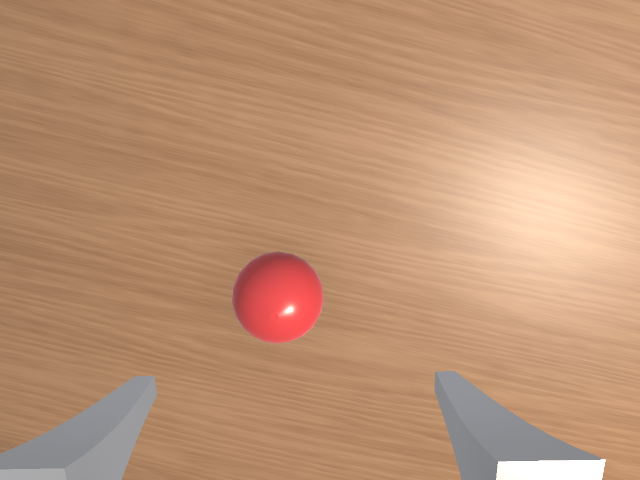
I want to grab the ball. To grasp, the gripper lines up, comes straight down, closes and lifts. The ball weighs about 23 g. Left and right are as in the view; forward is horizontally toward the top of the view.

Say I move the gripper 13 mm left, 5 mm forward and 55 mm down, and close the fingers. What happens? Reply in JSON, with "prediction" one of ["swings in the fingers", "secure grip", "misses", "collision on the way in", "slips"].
{"prediction": "secure grip"}

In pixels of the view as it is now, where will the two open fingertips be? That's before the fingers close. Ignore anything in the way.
(164, 305) and (380, 301)

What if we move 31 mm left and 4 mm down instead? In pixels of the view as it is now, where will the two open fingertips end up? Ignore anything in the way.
(73, 379) and (347, 374)

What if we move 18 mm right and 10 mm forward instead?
(205, 359) and (488, 354)

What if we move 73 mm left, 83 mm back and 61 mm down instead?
(68, 455) and (258, 452)

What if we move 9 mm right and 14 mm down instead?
(191, 363) and (451, 359)
